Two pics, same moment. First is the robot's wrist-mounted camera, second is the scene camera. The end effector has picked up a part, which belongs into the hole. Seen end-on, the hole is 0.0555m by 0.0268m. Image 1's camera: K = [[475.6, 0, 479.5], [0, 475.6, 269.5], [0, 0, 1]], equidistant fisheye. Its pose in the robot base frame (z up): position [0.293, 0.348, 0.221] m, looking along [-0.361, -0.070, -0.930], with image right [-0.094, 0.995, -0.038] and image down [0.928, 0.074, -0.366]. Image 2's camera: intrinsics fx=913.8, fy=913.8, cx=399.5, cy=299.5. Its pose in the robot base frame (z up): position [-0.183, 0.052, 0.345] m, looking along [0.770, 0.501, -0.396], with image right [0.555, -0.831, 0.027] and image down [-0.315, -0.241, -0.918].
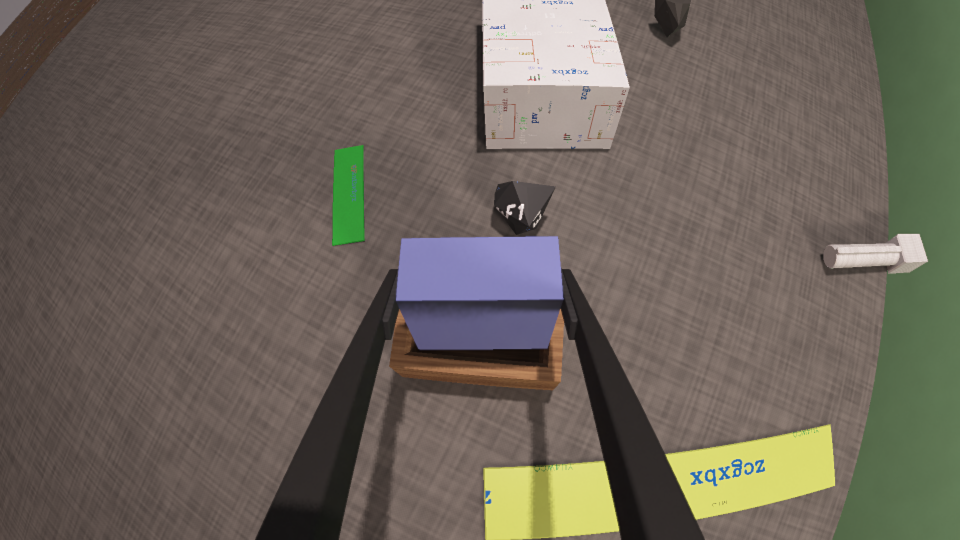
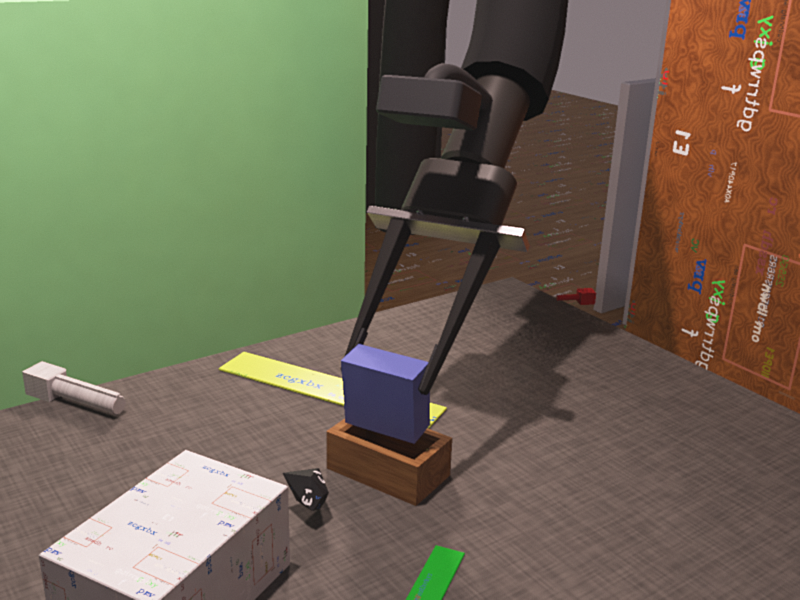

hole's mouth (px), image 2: (389, 434)
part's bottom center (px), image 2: (387, 423)
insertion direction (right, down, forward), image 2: [-0.03, 0.92, 0.40]
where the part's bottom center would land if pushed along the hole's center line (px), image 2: (387, 433)
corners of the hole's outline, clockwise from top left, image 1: (417, 289), (547, 299), (543, 362), (409, 350)
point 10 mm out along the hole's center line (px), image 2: (389, 421)
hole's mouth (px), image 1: (478, 325)
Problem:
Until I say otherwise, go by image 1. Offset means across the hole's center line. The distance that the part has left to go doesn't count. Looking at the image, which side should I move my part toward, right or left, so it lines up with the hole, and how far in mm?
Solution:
Left, 1.9 mm
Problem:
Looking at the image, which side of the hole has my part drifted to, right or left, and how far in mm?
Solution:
Right, 1.9 mm
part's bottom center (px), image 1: (482, 323)
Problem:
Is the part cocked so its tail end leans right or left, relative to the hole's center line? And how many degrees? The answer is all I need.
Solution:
0 degrees
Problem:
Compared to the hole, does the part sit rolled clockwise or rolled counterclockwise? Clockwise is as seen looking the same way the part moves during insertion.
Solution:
counterclockwise
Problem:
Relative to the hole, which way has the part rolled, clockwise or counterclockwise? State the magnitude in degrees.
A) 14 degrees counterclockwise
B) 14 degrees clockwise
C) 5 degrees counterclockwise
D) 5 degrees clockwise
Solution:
C
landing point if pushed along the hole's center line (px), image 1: (483, 327)
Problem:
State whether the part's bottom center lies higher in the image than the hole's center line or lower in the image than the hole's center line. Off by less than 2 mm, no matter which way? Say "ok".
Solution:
ok
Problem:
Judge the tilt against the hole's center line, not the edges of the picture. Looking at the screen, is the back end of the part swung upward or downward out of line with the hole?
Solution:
upward
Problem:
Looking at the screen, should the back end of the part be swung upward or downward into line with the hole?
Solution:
downward
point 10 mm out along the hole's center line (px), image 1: (477, 319)
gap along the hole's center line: 6.9 mm
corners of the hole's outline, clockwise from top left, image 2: (342, 429), (366, 413), (436, 439), (413, 457)
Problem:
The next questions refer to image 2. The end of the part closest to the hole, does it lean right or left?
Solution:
It leans right.
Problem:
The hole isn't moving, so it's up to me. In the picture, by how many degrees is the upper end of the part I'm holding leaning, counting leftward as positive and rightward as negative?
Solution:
3°
